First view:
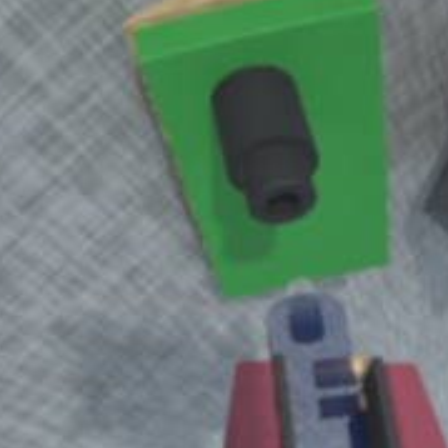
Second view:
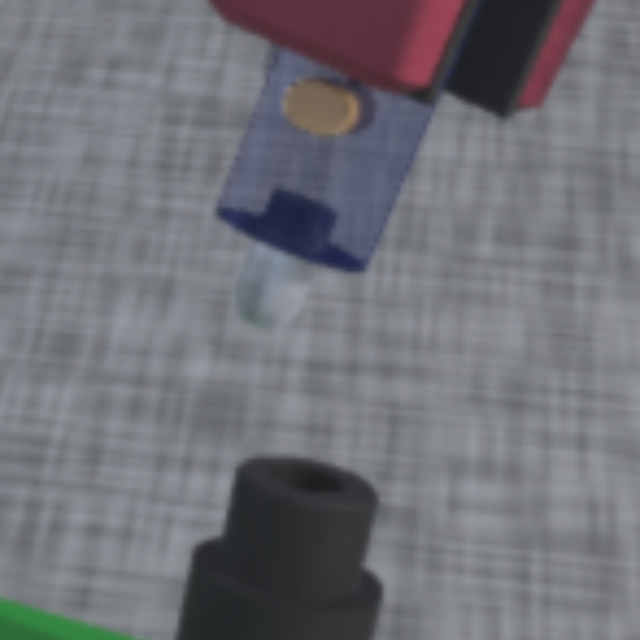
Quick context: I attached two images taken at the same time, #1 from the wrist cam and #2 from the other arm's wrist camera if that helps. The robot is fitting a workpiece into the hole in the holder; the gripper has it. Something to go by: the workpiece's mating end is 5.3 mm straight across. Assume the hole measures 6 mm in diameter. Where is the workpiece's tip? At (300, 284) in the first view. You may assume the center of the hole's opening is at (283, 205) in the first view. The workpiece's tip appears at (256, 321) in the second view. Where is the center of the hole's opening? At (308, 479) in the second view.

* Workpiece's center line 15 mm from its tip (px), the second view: (333, 136)

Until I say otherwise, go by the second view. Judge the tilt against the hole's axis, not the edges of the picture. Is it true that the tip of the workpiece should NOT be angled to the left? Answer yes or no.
yes

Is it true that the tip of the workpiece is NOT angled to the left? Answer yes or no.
no
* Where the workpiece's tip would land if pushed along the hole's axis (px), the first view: (286, 228)

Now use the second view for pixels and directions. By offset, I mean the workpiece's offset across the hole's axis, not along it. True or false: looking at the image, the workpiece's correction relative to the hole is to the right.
True

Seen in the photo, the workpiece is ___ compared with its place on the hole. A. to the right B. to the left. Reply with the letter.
B
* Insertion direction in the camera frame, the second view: [-0.16, 0.92, 0.36]
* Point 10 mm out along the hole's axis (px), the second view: (335, 355)
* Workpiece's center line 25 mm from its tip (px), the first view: (320, 419)

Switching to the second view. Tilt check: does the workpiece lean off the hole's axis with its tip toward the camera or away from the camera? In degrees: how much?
Toward, 2°
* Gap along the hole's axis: 11.0 mm

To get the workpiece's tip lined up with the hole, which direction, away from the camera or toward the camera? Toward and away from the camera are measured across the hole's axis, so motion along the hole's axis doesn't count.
Toward

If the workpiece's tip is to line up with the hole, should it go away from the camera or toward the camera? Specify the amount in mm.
Toward, 1.6 mm
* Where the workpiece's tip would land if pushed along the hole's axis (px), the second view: (229, 456)
